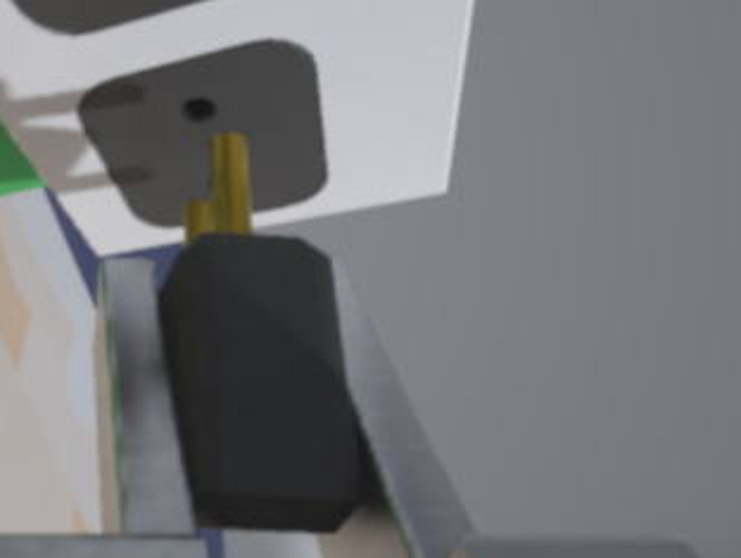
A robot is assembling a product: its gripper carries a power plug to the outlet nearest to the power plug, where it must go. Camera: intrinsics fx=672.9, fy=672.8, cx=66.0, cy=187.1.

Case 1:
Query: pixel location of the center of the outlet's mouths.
[210, 151]

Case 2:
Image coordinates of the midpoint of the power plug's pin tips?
[211, 174]

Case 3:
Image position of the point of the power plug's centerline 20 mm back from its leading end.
[218, 317]

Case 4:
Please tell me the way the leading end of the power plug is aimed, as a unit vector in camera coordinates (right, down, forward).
[0.05, -0.89, 0.45]

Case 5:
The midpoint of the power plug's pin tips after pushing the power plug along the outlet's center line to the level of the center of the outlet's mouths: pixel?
[204, 130]

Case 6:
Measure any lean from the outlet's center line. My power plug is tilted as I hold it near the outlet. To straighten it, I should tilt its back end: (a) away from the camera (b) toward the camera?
b

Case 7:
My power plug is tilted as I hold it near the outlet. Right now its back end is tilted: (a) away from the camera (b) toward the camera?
a

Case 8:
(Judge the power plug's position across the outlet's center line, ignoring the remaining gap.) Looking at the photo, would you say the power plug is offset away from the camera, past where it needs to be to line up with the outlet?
No

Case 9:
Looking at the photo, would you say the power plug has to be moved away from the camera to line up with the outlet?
Yes

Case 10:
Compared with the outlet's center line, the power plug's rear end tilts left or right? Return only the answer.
left

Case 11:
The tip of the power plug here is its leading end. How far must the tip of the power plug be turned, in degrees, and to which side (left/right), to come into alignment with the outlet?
5 degrees, left

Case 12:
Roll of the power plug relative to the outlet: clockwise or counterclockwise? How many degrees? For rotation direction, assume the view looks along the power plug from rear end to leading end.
22 degrees clockwise

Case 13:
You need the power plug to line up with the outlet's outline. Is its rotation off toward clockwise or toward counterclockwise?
It's off toward clockwise.

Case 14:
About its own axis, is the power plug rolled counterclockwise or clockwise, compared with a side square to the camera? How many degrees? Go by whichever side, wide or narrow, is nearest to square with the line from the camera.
13 degrees clockwise
